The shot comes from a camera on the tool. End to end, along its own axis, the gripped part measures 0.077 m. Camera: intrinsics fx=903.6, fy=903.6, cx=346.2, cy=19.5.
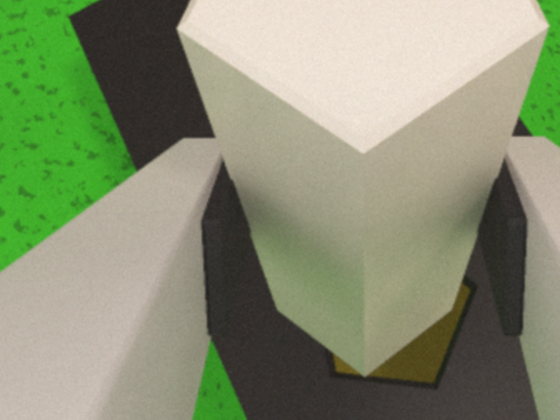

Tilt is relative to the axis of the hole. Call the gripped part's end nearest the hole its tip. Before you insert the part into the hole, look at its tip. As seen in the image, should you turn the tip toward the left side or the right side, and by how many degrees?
The right side, 8 degrees

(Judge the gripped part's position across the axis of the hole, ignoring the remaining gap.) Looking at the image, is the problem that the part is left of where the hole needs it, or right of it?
It's left of it.

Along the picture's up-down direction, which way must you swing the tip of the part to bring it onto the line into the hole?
Upward

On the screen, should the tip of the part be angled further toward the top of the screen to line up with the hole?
Yes

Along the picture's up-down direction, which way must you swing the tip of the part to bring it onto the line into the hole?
Upward

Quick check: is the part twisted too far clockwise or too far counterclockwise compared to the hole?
clockwise

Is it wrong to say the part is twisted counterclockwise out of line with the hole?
Yes

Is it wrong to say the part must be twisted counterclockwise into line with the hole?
No
